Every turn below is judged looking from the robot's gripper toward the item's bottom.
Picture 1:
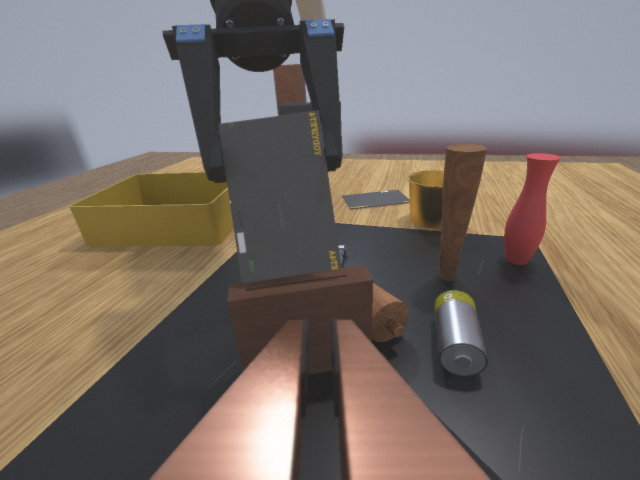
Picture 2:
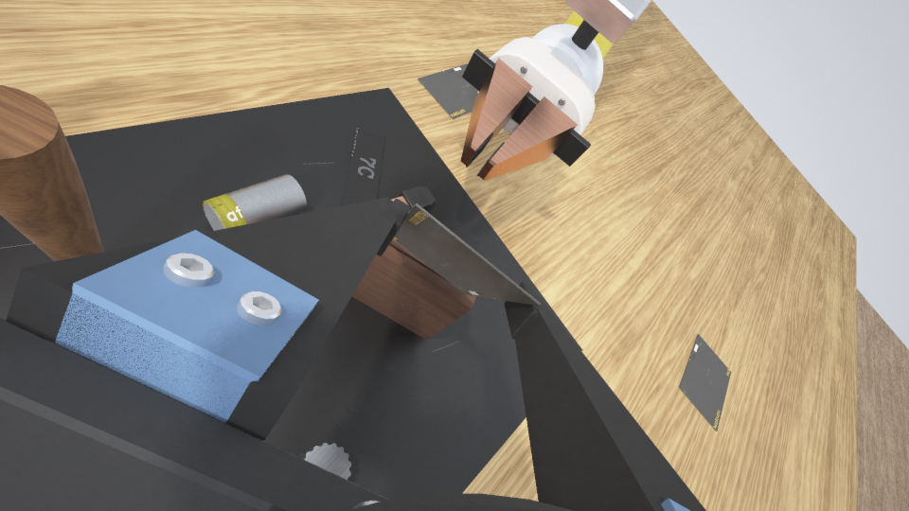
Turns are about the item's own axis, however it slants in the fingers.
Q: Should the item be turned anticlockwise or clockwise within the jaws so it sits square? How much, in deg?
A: 5° anticlockwise

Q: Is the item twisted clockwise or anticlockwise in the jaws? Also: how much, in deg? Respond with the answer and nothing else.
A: 5° clockwise
